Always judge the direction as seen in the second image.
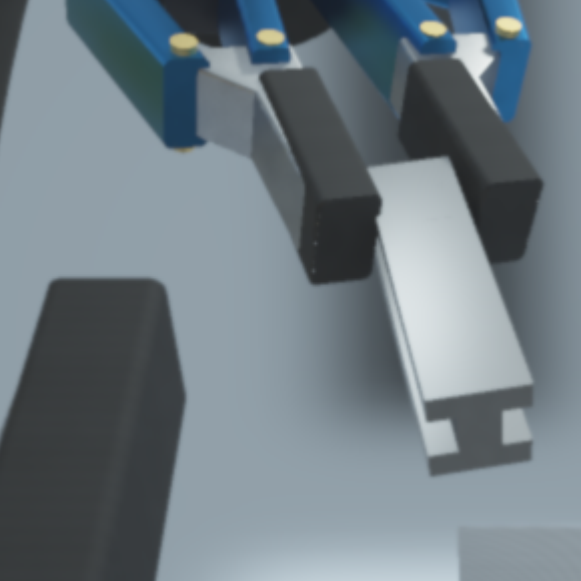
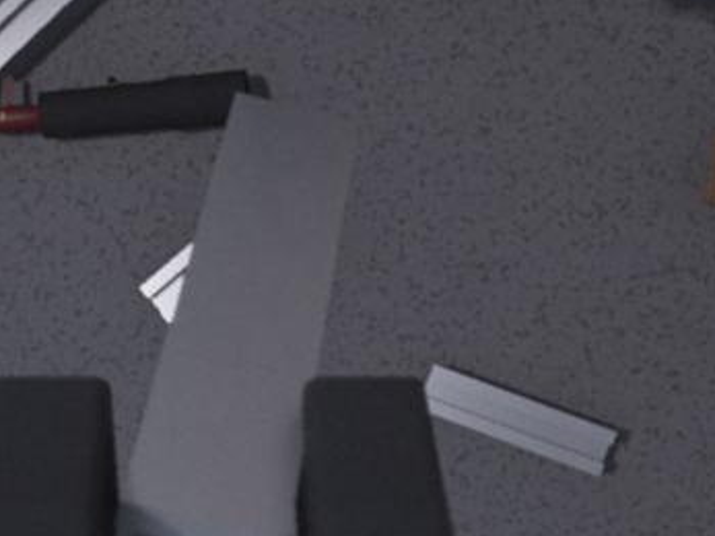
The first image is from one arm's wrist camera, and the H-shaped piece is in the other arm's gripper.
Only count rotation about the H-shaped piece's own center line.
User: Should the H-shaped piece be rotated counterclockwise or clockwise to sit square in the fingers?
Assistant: Counterclockwise
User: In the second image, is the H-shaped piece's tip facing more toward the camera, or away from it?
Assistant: Away
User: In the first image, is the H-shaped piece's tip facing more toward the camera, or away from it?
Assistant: Toward
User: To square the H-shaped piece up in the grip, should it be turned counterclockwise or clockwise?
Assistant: Counterclockwise
